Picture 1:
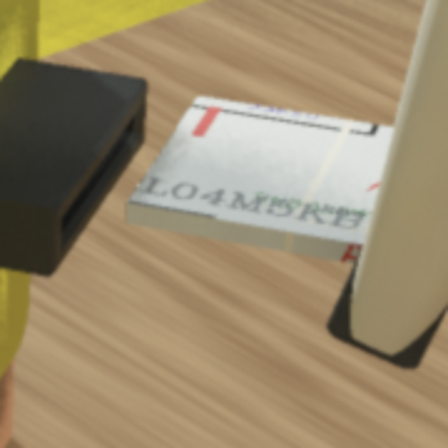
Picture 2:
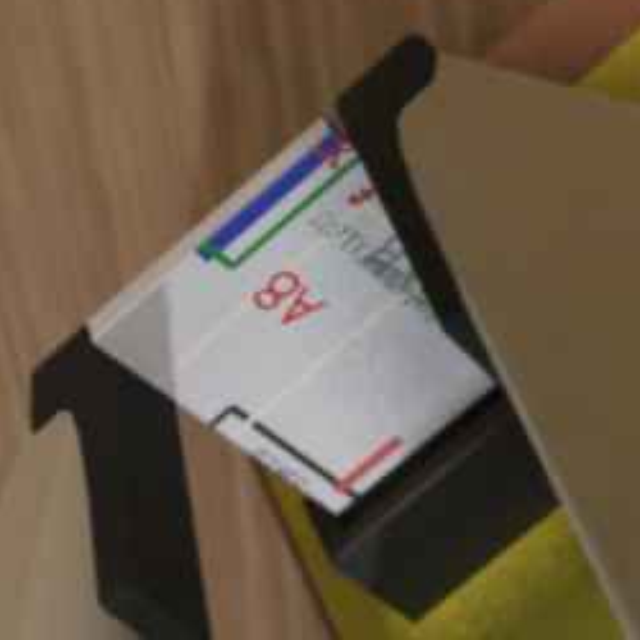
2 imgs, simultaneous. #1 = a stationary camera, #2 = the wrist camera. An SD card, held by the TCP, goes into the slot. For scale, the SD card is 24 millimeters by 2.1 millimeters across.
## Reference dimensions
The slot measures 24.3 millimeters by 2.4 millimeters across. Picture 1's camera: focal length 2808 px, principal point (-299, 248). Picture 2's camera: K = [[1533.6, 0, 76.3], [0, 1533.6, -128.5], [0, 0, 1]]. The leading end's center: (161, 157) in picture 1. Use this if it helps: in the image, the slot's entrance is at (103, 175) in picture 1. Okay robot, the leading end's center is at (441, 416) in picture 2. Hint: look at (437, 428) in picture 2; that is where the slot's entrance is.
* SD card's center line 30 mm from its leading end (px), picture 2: (222, 241)
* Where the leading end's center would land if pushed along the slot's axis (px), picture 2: (480, 448)
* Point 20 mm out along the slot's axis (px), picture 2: (306, 322)
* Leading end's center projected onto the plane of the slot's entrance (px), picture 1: (97, 146)
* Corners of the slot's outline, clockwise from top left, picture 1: (141, 110), (139, 132), (62, 243), (63, 220)
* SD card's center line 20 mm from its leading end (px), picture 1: (375, 193)
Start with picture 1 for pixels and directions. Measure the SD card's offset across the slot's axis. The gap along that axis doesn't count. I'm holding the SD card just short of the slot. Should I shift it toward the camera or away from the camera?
I should shift it away from the camera.
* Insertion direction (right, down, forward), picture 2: [0.64, 0.60, 0.47]
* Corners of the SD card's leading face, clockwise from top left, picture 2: (328, 494), (545, 316), (558, 334), (337, 514)
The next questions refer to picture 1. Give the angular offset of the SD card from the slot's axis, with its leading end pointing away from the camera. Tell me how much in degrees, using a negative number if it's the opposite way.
-0.5
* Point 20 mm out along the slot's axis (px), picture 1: (309, 212)
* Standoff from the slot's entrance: 6.3 mm
